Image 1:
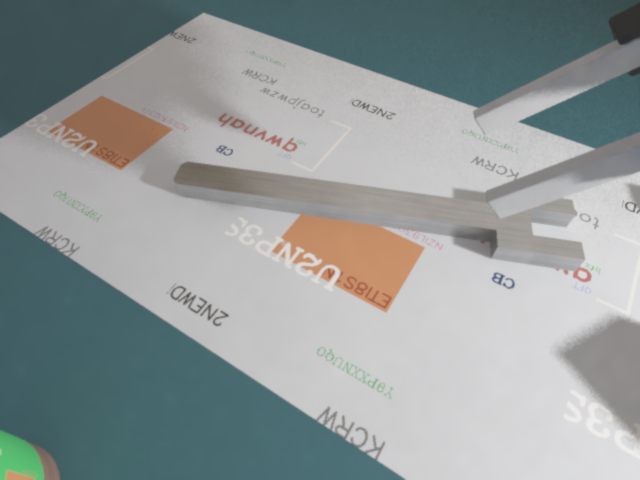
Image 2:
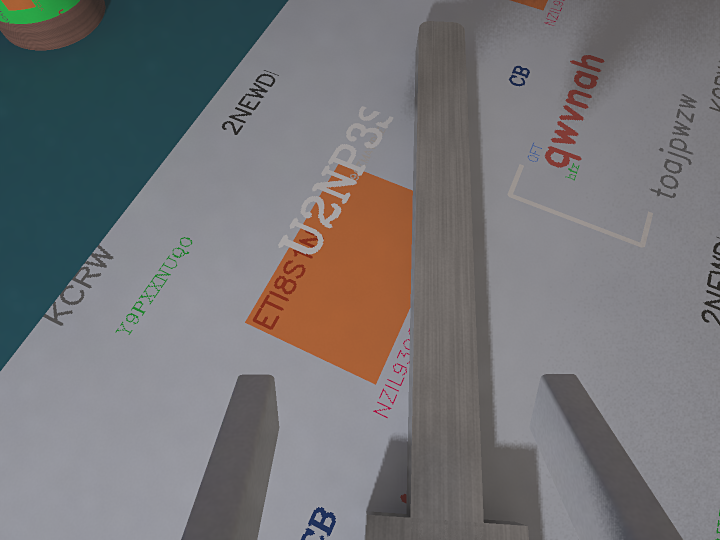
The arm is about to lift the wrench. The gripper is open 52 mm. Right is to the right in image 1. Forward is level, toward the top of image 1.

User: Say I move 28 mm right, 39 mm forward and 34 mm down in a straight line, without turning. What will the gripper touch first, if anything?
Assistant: Nothing
